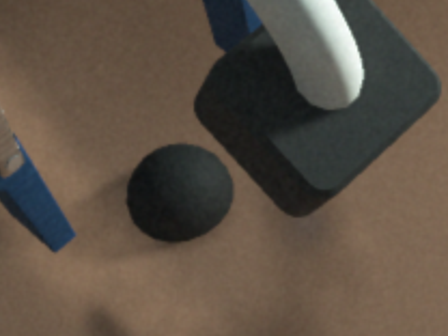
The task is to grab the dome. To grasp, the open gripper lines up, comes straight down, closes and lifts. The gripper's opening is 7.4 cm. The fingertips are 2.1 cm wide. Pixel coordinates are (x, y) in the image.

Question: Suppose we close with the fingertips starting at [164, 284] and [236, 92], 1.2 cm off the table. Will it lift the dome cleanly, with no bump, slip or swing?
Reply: No
